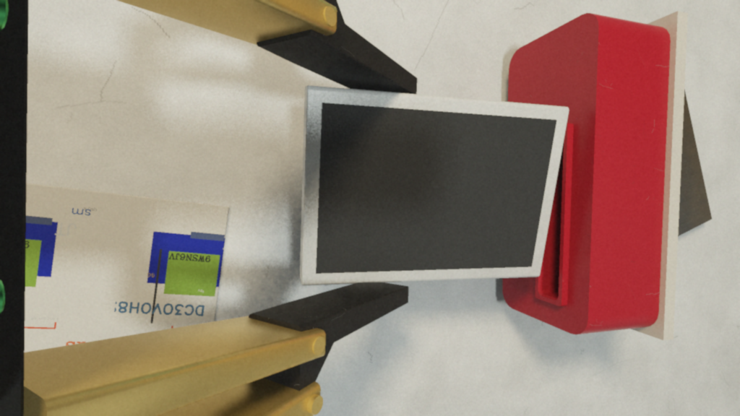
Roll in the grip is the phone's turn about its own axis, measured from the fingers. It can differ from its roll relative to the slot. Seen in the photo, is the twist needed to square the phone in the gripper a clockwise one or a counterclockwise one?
It's a counterclockwise twist.
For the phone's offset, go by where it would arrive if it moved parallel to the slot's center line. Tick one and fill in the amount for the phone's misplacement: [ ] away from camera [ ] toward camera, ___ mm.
Toward camera, 4.8 mm
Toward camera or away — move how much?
4.8 mm away from the camera.
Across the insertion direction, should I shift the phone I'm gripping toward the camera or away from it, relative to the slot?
I should shift it away from the camera.
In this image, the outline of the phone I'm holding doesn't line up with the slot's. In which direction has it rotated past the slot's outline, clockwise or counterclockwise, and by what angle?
Clockwise, 12°.
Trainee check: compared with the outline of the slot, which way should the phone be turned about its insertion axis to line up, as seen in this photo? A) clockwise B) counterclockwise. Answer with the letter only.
B
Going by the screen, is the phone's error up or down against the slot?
The error is up on the screen.
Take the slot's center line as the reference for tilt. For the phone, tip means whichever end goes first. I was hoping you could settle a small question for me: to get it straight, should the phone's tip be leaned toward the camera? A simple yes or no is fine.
No
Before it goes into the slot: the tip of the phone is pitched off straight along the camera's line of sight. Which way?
Toward the lens
